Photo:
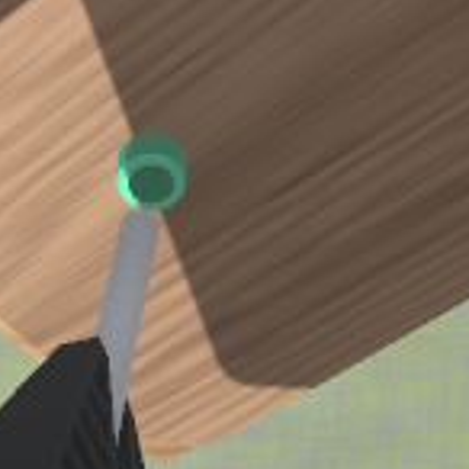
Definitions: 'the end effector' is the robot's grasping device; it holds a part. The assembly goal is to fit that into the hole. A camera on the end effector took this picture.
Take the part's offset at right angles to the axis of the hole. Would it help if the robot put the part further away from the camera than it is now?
No
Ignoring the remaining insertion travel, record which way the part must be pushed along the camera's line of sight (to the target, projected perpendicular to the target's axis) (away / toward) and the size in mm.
Toward, 2 mm
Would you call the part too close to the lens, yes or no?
No
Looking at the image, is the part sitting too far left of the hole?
Yes
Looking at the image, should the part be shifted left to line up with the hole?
No
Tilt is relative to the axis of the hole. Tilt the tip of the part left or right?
Left
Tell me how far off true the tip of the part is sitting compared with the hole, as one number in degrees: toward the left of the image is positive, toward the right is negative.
-6°
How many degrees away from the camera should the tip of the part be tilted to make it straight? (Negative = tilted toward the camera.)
-5°
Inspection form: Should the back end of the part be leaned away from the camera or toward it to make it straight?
The back end should be leaned 5° away from the camera.
